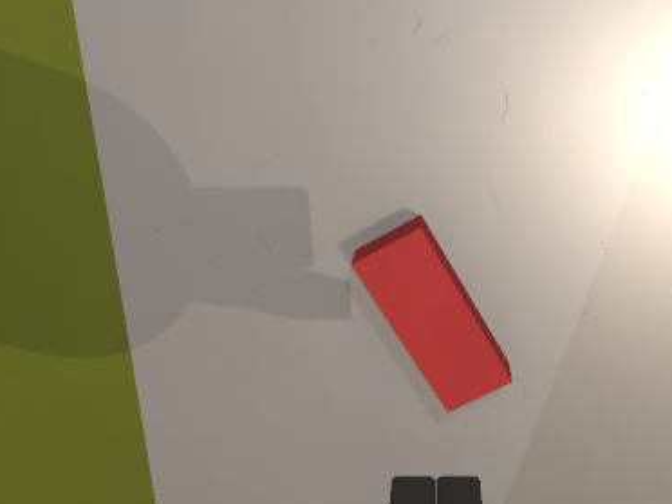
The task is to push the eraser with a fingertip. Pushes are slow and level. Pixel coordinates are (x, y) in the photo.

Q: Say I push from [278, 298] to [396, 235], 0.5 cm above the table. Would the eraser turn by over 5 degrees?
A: Yes.
